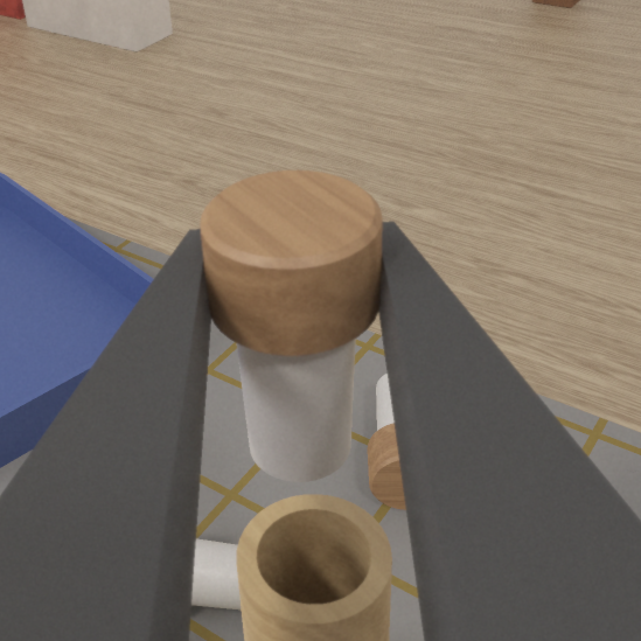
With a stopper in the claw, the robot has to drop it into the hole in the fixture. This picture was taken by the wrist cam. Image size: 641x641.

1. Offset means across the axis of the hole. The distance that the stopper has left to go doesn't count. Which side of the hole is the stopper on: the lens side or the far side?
the far side

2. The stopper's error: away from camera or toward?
Away from the camera.

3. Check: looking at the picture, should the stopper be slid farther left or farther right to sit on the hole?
Farther right
